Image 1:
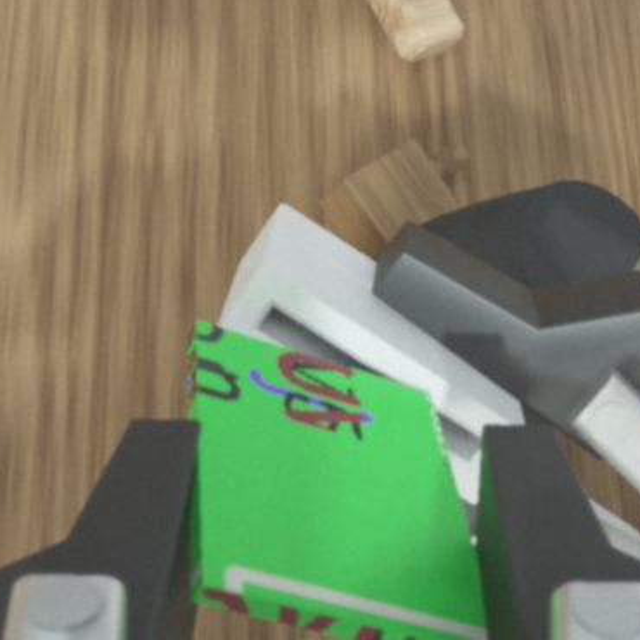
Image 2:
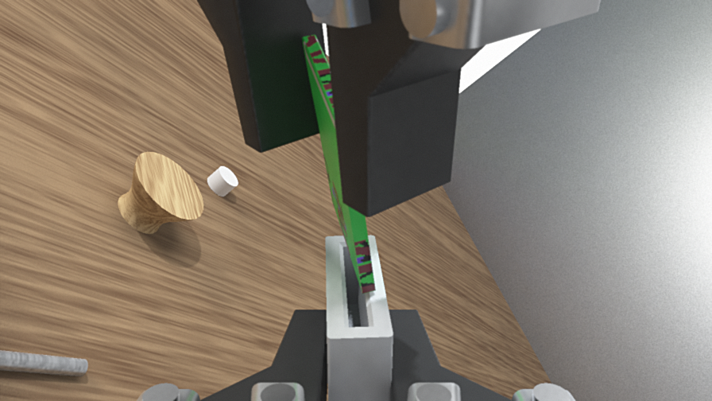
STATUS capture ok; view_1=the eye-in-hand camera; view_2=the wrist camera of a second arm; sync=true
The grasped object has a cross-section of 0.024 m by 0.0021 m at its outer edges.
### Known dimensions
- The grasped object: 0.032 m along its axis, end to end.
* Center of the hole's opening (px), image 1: [372, 388]
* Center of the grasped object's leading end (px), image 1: [312, 364]
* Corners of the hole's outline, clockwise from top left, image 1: [271, 307], [486, 443], [469, 466], [255, 331]
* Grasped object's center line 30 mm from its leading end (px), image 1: [350, 609]
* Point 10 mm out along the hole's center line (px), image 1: [371, 431]
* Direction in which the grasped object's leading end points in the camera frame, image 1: [-0.12, -0.49, 0.86]
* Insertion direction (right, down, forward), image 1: [0.02, -0.25, 0.97]
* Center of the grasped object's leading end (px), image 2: [352, 242]
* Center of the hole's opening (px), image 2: [354, 279]
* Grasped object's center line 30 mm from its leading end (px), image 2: [325, 81]
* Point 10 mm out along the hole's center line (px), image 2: [354, 222]
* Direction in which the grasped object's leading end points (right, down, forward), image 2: [0.12, 0.77, 0.62]
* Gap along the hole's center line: 3.2 mm
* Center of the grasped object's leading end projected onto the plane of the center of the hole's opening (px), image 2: [352, 259]
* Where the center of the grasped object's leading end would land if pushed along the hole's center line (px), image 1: [314, 352]
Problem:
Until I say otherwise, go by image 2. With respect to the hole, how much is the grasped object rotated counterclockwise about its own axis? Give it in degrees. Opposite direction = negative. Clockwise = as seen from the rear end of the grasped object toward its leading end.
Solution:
+9
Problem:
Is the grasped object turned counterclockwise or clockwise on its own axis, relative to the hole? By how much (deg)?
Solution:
Counterclockwise, 9°
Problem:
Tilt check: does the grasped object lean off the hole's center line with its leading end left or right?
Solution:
Right
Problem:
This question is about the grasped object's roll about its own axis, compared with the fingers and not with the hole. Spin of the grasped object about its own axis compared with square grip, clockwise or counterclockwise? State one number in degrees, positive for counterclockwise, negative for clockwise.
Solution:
-25
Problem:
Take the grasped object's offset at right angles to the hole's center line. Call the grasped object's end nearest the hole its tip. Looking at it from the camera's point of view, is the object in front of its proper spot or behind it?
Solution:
behind
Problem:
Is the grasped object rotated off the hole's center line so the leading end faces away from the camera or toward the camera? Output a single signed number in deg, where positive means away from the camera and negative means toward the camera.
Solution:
+16
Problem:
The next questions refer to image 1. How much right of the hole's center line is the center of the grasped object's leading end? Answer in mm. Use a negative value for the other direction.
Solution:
-5.8
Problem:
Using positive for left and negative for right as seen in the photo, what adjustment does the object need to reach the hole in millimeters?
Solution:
-5.8 mm
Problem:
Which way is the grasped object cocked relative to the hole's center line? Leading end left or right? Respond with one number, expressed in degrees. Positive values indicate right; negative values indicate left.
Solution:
-9
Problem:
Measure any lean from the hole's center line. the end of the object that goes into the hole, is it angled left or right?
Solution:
left
